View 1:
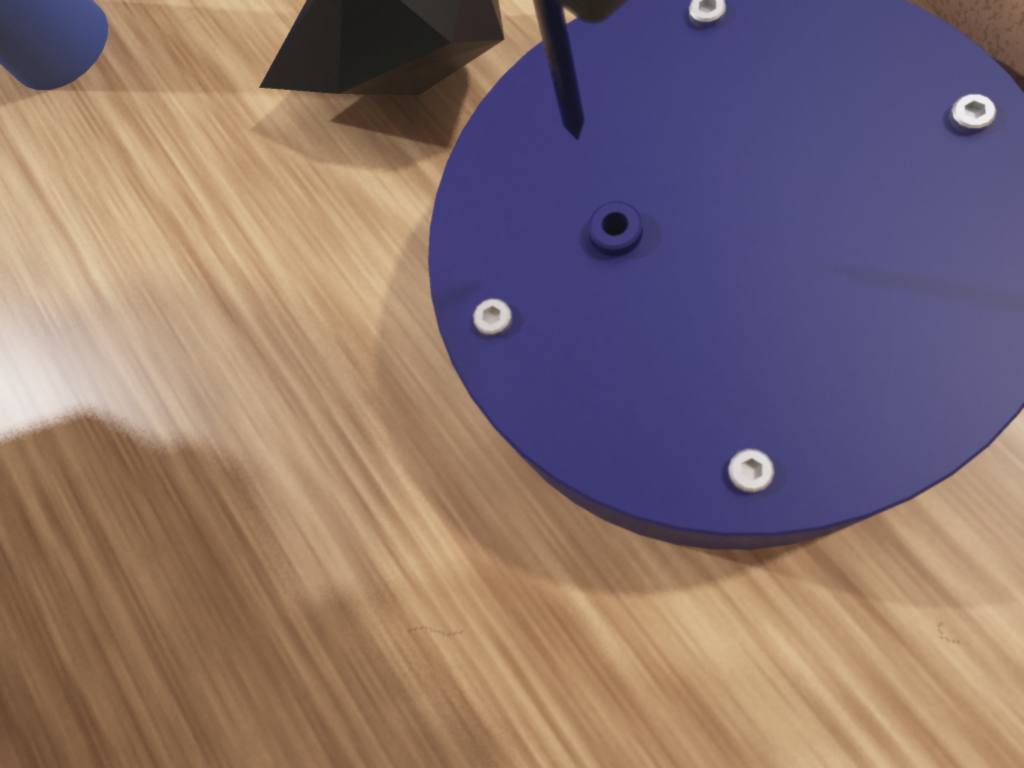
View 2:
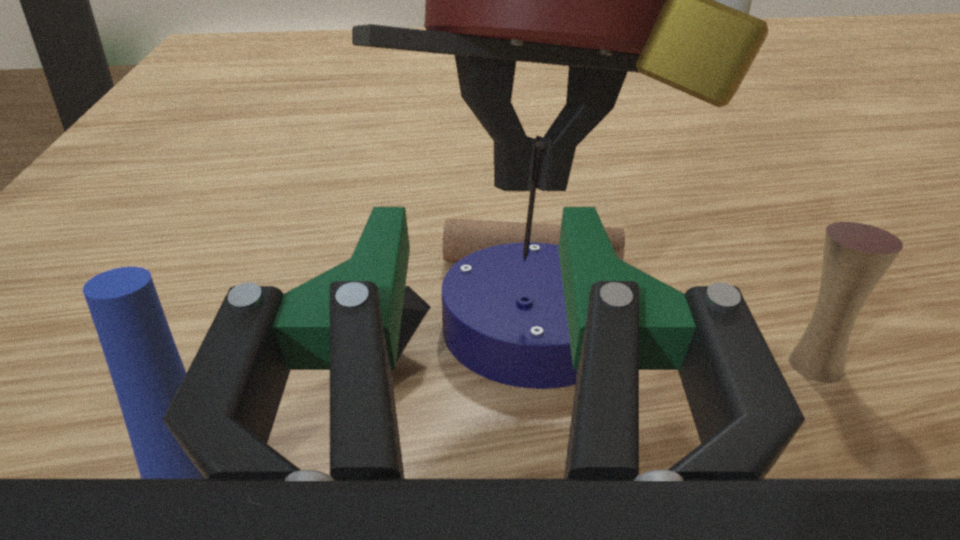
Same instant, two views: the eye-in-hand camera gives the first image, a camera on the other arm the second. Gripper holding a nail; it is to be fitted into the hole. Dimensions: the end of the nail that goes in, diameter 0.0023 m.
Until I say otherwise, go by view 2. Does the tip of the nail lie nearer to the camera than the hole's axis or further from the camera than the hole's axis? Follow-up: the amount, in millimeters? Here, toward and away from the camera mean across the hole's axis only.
nearer, 2.8 mm
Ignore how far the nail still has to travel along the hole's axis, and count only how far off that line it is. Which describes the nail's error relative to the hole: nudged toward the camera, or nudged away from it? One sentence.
It's nudged toward the camera.
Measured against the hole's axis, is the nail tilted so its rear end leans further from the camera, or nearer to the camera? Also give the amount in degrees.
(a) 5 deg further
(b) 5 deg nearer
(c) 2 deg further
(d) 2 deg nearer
d
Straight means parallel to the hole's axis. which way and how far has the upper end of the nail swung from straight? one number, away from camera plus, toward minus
-2°
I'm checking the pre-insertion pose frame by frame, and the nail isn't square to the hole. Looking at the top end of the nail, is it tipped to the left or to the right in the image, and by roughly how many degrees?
To the right, about 3°
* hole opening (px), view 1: x=614, y=223
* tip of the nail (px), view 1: x=577, y=138
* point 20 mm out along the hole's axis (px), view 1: x=603, y=134
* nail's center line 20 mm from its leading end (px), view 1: x=549, y=10
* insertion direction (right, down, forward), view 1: [0.19, 0.28, 0.94]
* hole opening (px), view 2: x=524, y=299
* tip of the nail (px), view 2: x=524, y=261
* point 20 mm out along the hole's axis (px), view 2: x=527, y=257
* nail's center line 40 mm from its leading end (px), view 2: x=535, y=168
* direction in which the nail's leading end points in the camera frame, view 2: [-0.06, 0.84, 0.54]
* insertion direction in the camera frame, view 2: [-0.01, 0.86, 0.51]
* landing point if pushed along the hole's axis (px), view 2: x=522, y=302
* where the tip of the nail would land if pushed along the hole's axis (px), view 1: x=593, y=226
